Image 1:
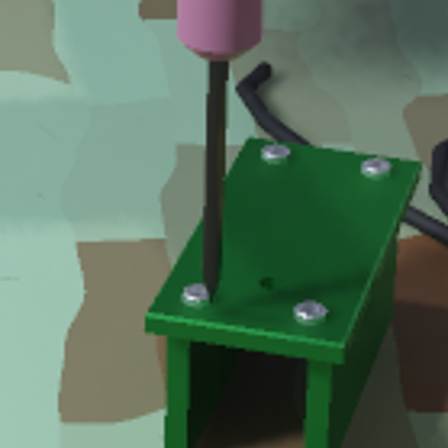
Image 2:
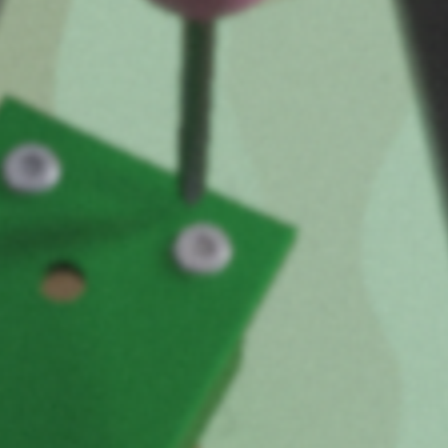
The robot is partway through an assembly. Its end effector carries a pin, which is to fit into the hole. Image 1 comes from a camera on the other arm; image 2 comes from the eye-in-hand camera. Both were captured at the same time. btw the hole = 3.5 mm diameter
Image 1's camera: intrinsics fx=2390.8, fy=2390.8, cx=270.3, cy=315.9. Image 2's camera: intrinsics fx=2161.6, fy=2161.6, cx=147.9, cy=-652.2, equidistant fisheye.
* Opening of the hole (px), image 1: [272, 283]
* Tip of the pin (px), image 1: [210, 301]
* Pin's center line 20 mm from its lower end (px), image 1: [215, 159]
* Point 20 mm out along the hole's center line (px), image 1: [279, 143]
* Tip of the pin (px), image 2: [190, 207]
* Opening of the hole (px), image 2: [62, 279]
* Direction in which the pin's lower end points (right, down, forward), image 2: [-0.01, 0.75, 0.66]
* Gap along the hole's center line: 1.4 mm
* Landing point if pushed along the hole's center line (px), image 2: [190, 215]
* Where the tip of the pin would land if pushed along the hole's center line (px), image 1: [210, 311]
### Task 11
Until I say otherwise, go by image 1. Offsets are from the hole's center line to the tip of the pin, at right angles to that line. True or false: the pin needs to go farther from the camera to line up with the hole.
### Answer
True
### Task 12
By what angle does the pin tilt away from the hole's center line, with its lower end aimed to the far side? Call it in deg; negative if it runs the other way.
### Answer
0
